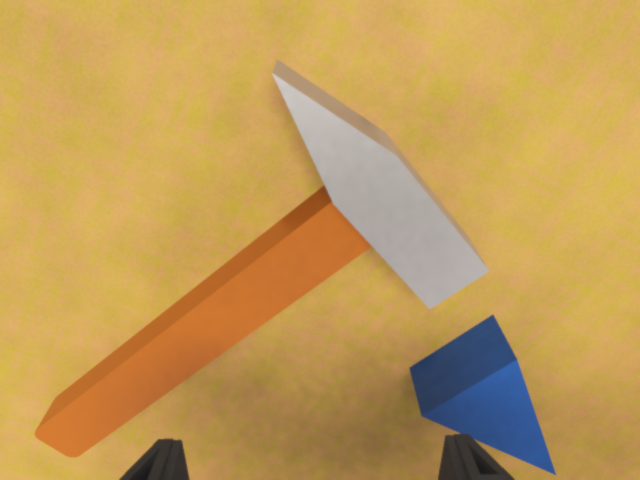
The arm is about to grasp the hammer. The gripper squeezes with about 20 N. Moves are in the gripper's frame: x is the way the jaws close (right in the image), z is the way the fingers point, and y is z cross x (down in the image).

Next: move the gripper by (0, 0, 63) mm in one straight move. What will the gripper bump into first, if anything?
The hammer
